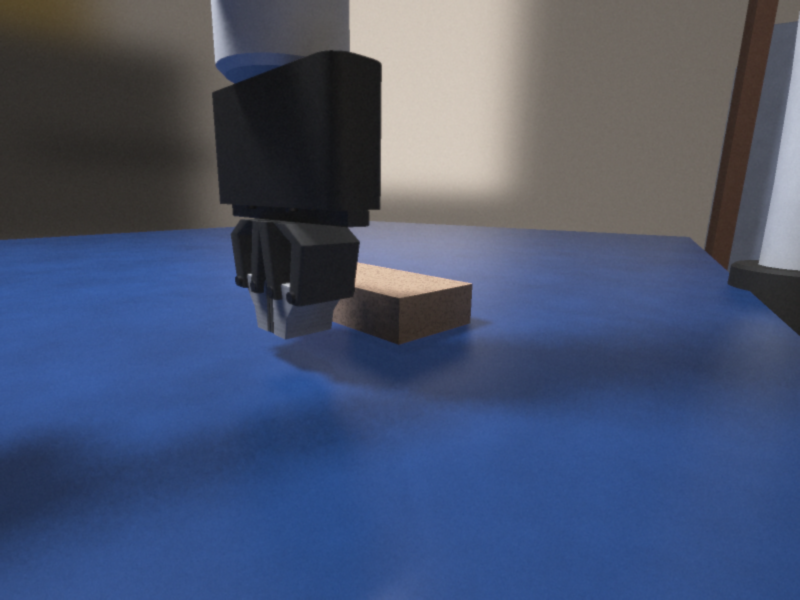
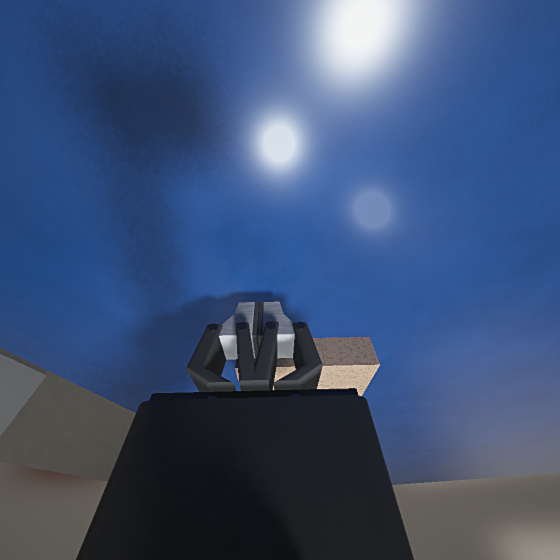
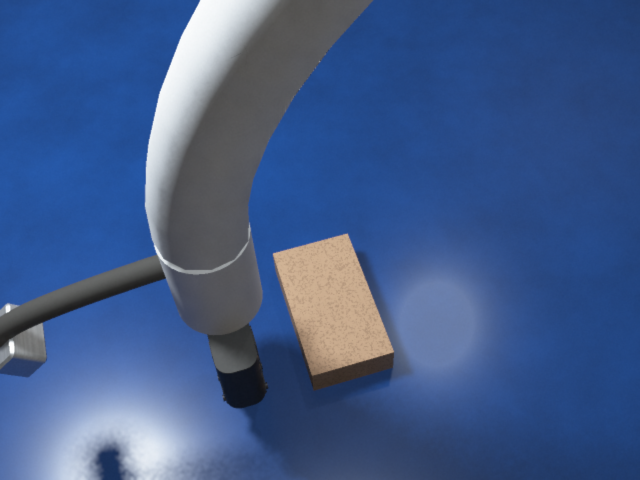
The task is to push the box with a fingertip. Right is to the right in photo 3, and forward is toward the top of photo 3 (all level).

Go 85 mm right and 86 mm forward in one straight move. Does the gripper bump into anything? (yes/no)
yes
